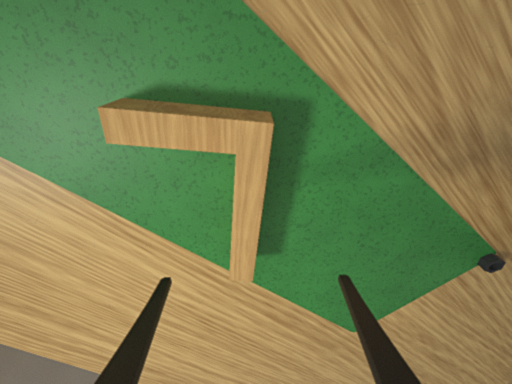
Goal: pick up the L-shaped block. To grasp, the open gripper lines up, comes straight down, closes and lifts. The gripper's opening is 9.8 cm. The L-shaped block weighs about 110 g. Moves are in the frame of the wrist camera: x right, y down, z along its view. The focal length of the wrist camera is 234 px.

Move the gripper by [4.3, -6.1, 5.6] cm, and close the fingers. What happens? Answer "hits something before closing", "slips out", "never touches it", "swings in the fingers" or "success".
hits something before closing

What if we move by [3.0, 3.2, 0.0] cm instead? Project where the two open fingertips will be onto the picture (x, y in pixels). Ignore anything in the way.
[222, 335] and [389, 332]

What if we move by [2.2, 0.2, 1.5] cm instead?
[213, 274] and [363, 271]

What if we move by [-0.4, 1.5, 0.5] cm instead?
[167, 301] and [328, 299]

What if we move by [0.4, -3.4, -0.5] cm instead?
[175, 223] and [348, 221]
